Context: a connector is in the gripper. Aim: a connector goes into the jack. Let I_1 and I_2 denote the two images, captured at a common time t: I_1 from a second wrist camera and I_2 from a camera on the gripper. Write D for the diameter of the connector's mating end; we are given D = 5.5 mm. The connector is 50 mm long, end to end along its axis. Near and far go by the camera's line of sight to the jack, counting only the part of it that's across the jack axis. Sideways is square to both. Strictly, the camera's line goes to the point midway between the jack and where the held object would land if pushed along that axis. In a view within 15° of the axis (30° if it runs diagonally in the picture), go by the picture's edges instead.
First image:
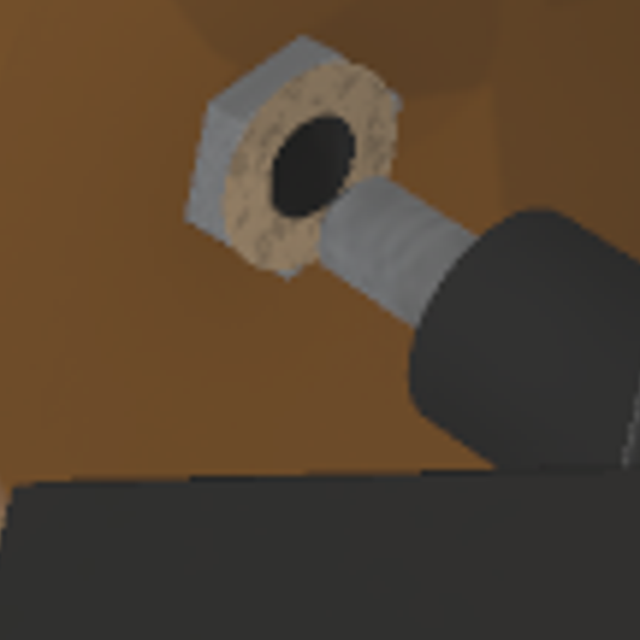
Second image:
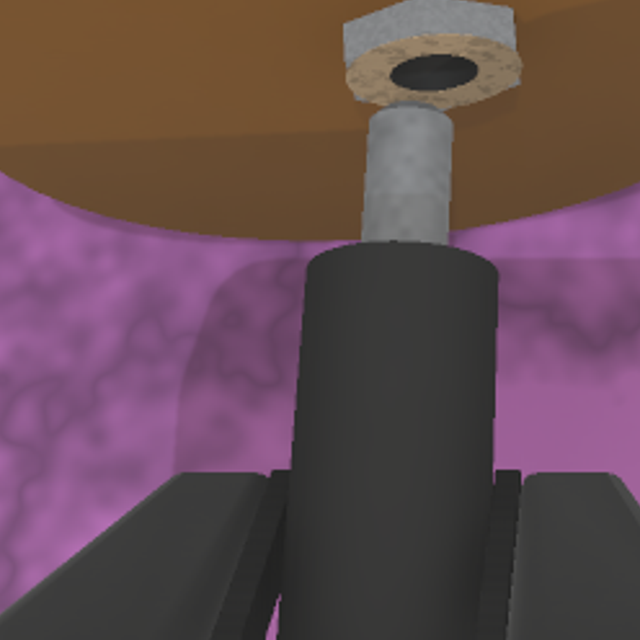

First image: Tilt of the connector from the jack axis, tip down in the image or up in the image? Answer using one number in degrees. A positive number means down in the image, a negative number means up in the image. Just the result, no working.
-3
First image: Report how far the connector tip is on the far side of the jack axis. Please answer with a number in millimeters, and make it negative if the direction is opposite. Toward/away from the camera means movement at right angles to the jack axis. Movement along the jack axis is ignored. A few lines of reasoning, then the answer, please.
The first image: tip at (347, 216), jack at (312, 166)
The second image: tip at (411, 112), jack at (434, 72)
Let g be the gap along the axis, d the offset away from the first image's camera, and s the offset downward in the first image
s ≈ 1.4 mm
In the first image it looks 2.9 mm out along the axis: 0.75 g + 0.66 d = 2.9
In the second image it looks -1.7 mm across the axis (right is positive): -0.82 d - 0.57 s = -1.7
Solving: g = 2.9 mm, d = 1.1 mm
Answer: 1.1
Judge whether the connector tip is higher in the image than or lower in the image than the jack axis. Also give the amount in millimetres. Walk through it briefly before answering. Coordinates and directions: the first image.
Tip at (347, 216), jack at (312, 166)
Gap along the axis ≈ 3.0 mm
Pushed straight in, it lands at (310, 195)
Its miss has a component of 26.2 px down in the image
Scale that way ≈ 19.26 px/mm
Offset = 26.2 / 19.26 = 1.4 mm
Answer: lower, 1.4 mm
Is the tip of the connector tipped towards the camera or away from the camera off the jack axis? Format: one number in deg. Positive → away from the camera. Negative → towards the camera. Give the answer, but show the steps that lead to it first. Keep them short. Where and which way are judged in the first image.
If it were straight, the connector would be seen about 50° from end-on
It's seen about 55° from end-on
Its back end leans 55 - 50 = 5° away from the camera, so its tip points towards the camera
Answer: -5
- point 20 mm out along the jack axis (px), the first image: (581, 316)
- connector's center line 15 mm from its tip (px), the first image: (552, 353)
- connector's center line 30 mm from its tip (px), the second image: (385, 588)
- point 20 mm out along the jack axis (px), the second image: (454, 366)
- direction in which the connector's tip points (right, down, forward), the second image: [0.00, -0.87, 0.49]
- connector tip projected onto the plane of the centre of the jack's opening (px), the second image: (409, 71)
